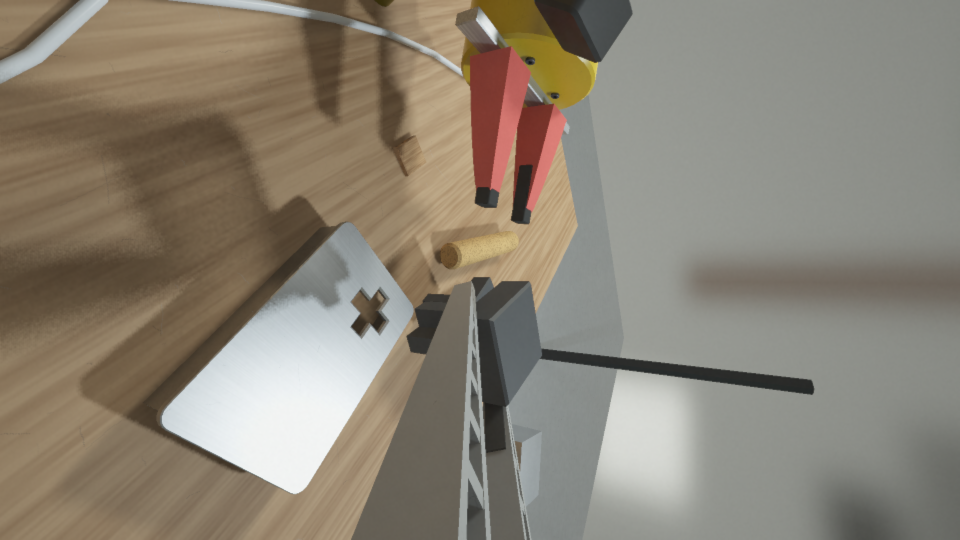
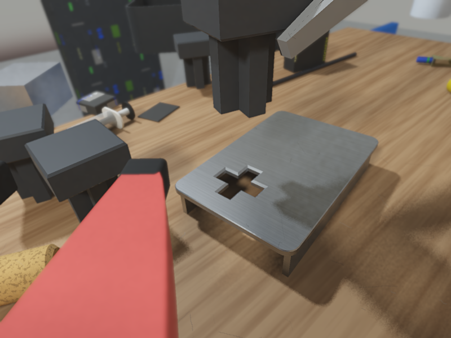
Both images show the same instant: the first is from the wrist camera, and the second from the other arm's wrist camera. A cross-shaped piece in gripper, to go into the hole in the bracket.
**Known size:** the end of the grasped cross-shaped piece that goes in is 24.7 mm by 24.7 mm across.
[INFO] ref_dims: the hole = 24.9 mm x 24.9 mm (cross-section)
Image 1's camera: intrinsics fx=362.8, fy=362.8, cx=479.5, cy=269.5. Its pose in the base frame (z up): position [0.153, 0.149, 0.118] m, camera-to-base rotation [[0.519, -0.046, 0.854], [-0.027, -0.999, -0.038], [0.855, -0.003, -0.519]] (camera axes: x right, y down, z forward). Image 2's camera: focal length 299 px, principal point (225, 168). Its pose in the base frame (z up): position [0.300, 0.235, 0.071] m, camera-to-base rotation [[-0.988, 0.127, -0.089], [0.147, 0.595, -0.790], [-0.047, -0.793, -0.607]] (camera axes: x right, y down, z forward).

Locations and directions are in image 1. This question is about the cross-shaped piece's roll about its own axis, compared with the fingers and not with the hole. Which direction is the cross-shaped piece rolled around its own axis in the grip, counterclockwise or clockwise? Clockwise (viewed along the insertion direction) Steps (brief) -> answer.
Across its tip, its midline runs from (420, 305) to (432, 354)
Square in the fingers, that would run from (416, 307) to (435, 351)
So it's rolled about 11° clockwise
Final answer: clockwise
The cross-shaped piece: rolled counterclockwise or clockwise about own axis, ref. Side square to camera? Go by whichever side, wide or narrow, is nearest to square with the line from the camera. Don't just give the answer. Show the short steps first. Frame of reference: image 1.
Across its tip, its midline runs from (420, 305) to (432, 354)
Square to the camera, that would run from (430, 302) to (422, 358)
So it's rolled about 32° counterclockwise
Final answer: counterclockwise
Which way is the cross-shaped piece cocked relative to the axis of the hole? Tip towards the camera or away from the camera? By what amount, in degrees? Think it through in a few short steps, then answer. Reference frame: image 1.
Tip at (426, 330)
30 mm back along its center line: (483, 336)
If it were straight, that would be at (484, 336)
The difference has a component of 0.4 px towards the camera
At about 1.25 px/mm, that's 0.4 / 1.25 = 0.3 mm
Its back end leans asin(0.3 / 30) = 1° that way, so its tip points away from the camera
Final answer: away, 1°
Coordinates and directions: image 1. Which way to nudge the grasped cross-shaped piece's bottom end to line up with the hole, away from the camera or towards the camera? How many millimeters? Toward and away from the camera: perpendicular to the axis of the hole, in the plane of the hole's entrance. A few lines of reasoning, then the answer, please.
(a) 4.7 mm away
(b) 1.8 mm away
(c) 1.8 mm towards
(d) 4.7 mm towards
Image 1: tip at (426, 330), hole at (371, 312)
Image 2: tip at (242, 104), hole at (239, 181)
Let g be the gap along the axis, d the offset away from image 1's camera, and s the offset downward in image 1
s ≈ 6.0 mm
In image 1 it looks 24.5 mm out along the axis: 0.67 g + 0.74 d - 0.02 s = 24.5
In image 2 it looks 2.2 mm across the axis (right is positive): -1.0 d + 0.06 s = 2.2
Solving: g = 38.8 mm, d = -1.8 mm
Final answer: b
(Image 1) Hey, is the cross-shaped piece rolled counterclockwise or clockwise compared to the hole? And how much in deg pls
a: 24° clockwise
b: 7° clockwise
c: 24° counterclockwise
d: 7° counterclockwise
a
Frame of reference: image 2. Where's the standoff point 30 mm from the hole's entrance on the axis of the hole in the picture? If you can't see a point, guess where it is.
(238, 128)
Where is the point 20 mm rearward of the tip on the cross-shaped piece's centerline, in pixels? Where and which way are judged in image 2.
(242, 57)
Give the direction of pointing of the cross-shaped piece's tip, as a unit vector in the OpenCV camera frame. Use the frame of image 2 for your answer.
[0.04, 0.79, 0.61]
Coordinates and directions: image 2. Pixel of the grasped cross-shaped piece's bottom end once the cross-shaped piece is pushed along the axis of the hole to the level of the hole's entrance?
(243, 173)
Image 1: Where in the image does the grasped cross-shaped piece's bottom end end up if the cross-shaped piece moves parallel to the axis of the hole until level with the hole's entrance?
(366, 323)
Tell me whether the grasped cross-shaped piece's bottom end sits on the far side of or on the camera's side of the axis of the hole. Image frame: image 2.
far side
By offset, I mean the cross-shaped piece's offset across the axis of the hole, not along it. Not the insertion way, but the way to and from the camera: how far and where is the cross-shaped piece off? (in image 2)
5.9 mm too far from the camera
